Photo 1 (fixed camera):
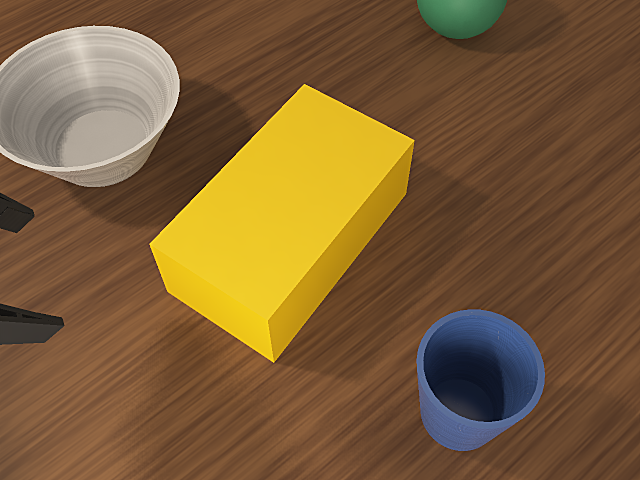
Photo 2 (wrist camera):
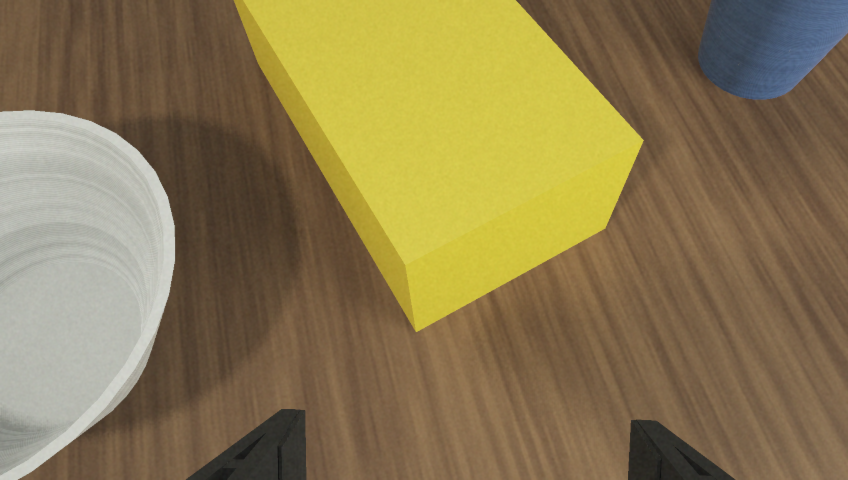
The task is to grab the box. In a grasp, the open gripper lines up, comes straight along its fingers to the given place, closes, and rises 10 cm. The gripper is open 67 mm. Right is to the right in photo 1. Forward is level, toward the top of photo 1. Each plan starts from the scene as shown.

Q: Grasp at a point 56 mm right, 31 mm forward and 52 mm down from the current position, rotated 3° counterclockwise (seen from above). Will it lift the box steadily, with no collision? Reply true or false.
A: false

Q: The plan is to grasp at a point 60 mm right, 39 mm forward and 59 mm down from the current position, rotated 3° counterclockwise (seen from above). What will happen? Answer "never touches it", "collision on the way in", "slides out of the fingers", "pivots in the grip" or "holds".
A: slides out of the fingers

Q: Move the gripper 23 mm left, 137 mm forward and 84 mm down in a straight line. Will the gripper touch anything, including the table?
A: Yes.
